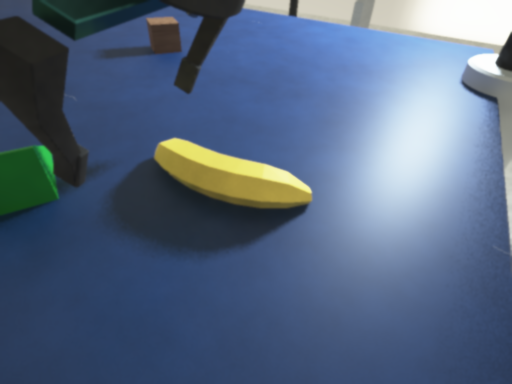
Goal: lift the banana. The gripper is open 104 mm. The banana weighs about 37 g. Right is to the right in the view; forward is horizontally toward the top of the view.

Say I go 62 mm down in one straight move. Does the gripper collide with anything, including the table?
Yes.
